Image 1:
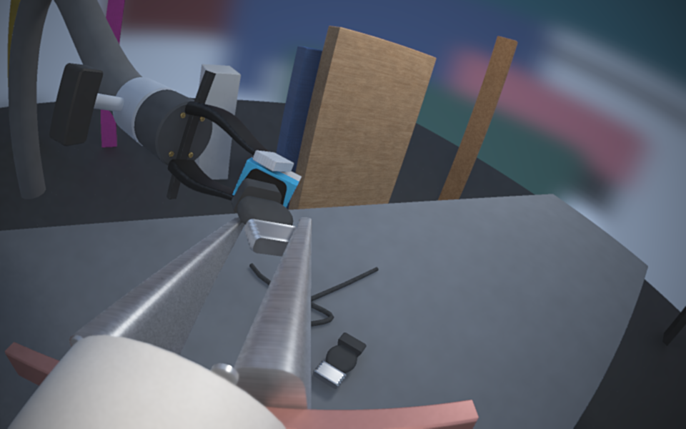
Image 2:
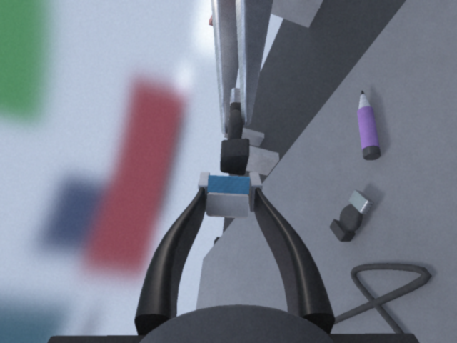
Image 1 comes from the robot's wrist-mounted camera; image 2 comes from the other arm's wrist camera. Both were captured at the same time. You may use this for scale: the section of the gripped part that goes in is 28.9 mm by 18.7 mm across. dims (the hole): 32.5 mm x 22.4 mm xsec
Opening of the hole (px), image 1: (263, 190)
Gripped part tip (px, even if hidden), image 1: (256, 194)
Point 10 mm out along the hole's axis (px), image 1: (260, 194)
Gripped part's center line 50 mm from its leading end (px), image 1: (275, 237)
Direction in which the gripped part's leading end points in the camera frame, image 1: [-0.41, -0.48, 0.78]
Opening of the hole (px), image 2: (230, 176)
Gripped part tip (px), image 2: (233, 165)
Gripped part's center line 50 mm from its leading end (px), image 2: (235, 110)
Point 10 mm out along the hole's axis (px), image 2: (231, 162)
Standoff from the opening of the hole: 7 mm
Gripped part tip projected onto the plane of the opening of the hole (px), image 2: (233, 176)
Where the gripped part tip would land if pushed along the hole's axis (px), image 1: (258, 190)
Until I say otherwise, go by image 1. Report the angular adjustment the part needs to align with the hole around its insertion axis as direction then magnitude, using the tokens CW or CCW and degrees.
CW 5
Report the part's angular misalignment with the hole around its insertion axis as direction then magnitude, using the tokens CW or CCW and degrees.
CCW 5
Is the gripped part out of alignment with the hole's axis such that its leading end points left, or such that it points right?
Left
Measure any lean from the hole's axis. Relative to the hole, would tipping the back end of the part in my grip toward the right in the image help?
No
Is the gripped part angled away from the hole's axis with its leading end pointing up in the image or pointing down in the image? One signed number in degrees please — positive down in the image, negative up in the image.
-11
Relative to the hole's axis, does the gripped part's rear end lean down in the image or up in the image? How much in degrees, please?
Down, 11°
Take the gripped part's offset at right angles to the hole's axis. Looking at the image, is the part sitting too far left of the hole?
Yes
